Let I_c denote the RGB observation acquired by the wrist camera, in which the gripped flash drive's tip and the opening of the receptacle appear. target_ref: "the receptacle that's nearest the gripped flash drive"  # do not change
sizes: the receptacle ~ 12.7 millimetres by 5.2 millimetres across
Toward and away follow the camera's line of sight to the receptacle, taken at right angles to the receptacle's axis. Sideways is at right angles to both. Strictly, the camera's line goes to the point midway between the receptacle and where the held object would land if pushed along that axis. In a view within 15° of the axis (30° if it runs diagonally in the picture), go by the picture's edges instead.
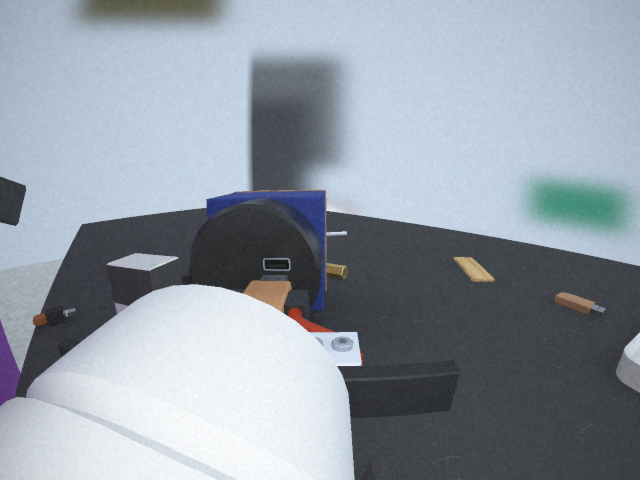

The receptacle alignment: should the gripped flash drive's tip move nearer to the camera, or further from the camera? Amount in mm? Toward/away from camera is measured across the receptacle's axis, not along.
Nearer, 2.2 mm

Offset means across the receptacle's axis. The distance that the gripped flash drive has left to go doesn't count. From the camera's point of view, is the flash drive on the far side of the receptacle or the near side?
The far side

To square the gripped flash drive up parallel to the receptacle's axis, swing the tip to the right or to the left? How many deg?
0°

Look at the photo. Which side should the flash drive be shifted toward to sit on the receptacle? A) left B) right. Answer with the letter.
A

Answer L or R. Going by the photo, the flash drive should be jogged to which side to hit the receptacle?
L

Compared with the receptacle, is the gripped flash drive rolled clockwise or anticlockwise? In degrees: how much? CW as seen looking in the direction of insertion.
0°

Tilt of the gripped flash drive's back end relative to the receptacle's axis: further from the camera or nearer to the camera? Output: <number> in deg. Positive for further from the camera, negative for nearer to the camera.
0

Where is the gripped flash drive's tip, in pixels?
(275, 279)

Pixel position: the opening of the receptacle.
(276, 264)

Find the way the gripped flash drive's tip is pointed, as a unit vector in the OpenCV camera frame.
[0.01, -0.23, 0.97]

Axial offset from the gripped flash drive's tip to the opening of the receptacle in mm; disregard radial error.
13.2 mm

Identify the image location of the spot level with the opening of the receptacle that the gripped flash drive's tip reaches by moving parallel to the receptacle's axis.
(279, 270)

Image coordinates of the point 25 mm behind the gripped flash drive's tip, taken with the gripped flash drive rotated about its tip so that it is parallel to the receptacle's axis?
(265, 299)

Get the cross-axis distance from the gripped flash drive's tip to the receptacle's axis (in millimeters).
3.7 mm

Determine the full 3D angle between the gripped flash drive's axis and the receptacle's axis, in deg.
0°
